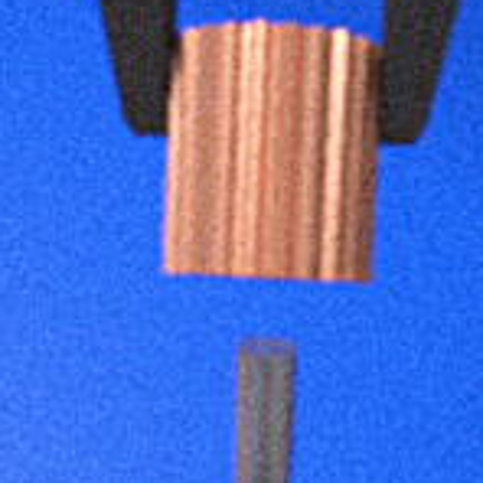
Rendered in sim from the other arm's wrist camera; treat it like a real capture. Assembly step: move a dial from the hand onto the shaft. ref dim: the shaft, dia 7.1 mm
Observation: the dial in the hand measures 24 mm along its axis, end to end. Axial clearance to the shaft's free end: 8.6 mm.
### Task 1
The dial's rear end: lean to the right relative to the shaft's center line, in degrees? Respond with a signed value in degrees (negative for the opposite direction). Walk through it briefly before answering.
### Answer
Leading end at (266, 278)
20 mm back along its center line: (275, 85)
If it were straight, that would be at (272, 83)
The difference has a component of 3.6 px to the right
At about 9.79 px/mm, that's 3.6 / 9.79 = 0.4 mm
Its rear end leans asin(0.4 / 20) = 1° that way, so its leading end points to the left
Answer: 1

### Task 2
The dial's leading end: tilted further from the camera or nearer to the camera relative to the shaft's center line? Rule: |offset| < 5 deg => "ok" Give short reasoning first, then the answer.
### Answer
If it were straight, the dial would be seen about 74° from end-on
It's seen about 91° from end-on
Its rear end leans 91 - 74 = 17° further from the camera, so its leading end points nearer to the camera
Answer: nearer
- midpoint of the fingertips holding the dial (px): (274, 134)
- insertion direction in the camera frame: [-0.03, 0.91, 0.41]
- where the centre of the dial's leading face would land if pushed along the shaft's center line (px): (264, 354)
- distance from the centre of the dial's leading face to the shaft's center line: 3.0 mm
